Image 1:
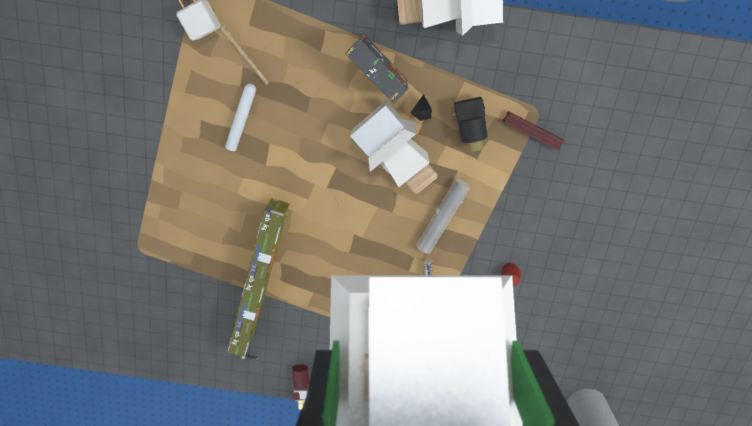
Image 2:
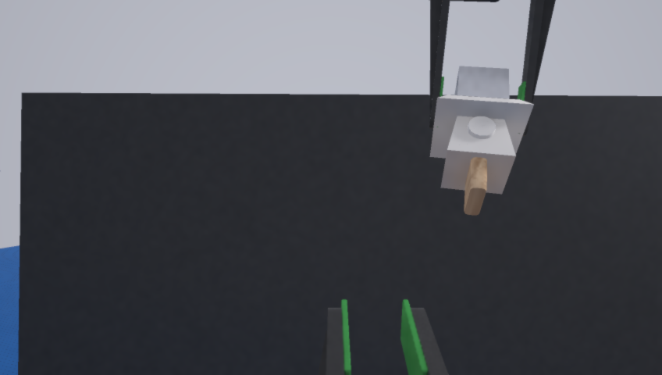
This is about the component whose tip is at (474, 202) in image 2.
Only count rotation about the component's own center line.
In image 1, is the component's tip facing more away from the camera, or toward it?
Away
